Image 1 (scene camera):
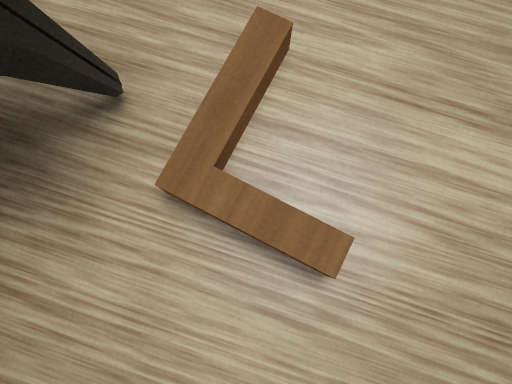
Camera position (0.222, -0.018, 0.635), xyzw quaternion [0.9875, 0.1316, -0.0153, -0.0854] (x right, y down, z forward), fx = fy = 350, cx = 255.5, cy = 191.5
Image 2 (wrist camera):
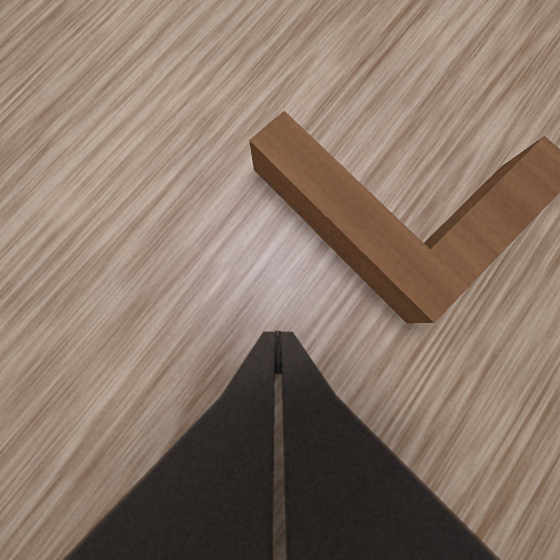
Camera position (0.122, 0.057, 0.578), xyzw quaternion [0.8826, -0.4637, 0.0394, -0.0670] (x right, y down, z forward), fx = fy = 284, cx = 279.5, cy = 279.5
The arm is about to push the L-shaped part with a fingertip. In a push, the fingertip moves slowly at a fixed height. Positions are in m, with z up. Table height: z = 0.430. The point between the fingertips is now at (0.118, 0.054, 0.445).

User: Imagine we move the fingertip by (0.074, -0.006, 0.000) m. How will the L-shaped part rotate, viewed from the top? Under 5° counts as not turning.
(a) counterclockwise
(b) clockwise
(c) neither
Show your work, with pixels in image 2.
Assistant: The push goes from (277, 335) to (373, 216).
In image 2, it goes mostly up.
The center of mass is at (405, 219).
The push's line passes left of the center of mass.
Pushing up, left of the center of mass, turns it clockwise.
Answer: b

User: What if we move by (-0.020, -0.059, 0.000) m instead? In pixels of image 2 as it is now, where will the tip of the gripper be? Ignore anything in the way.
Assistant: (362, 452)

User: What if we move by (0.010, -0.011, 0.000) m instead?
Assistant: (309, 331)

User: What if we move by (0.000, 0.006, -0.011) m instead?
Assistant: (267, 327)

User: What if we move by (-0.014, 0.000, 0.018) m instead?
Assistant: (257, 367)
